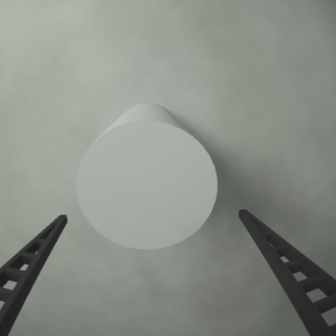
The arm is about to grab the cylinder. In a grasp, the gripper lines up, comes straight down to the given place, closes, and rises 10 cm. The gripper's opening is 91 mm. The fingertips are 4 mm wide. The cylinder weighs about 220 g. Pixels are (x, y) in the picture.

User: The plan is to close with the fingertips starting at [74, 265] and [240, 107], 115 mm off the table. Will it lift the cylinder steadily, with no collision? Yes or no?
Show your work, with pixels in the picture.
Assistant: Way in: clear.
Between the pads: nothing. They close 6 mm short of it.
Answer: No
